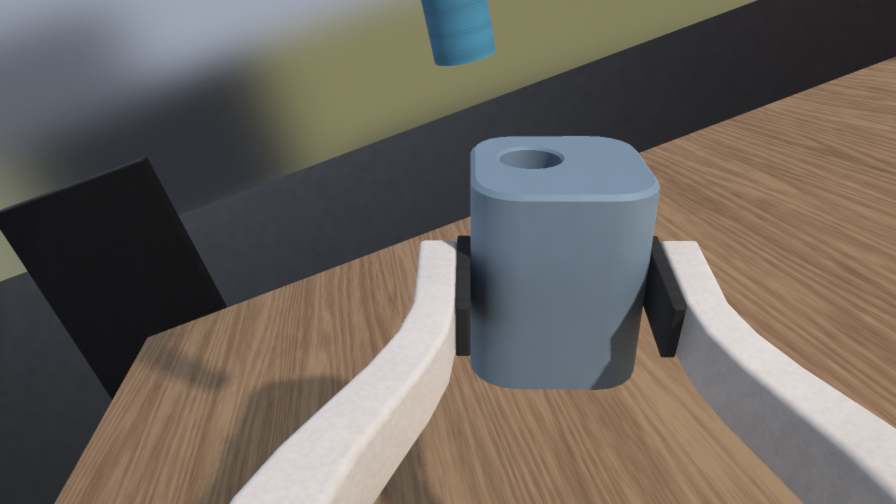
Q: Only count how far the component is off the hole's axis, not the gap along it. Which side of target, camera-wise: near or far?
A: Far.
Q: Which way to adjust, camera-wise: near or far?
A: Near.
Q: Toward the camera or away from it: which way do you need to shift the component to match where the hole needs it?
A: Toward
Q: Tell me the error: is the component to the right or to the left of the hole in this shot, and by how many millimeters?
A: To the left, 11.2 millimeters
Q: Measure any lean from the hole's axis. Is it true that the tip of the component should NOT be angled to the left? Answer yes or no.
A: no
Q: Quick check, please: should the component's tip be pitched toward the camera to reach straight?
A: Yes
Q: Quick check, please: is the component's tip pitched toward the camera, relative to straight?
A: No
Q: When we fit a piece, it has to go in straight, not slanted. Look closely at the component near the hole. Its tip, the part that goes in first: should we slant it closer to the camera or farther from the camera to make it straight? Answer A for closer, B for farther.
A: A
